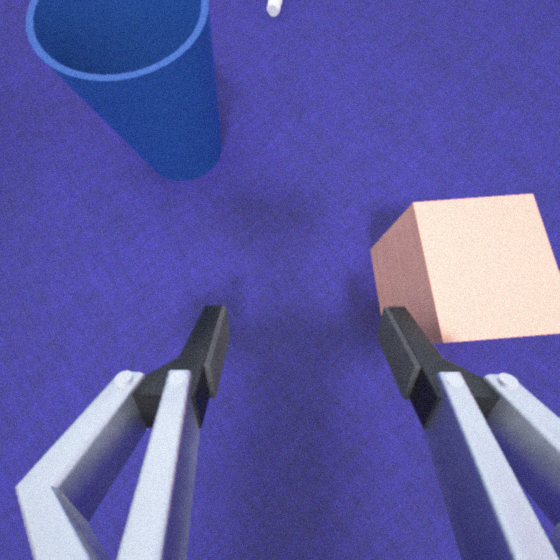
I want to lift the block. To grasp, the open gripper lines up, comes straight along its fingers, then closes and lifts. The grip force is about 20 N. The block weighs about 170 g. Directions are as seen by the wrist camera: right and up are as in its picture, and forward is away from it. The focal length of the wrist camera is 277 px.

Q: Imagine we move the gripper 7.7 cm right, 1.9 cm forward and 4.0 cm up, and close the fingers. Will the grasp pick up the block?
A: Yes.

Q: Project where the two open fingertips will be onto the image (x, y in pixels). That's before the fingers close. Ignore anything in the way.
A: (394, 232) and (524, 233)

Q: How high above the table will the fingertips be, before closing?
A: 4.4 cm

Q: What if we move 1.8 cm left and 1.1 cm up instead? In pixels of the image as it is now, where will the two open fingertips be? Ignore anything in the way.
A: (184, 293) and (335, 294)

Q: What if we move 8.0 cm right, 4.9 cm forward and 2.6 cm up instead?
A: (377, 265) and (483, 265)
